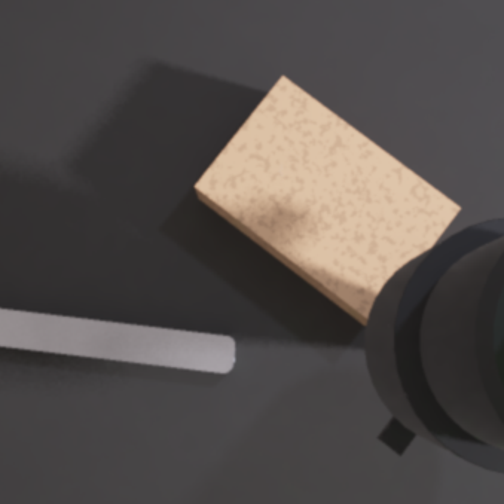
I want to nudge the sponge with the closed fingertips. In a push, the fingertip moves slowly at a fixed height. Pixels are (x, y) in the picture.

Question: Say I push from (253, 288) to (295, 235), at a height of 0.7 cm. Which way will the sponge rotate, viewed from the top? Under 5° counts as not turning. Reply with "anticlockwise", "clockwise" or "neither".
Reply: neither
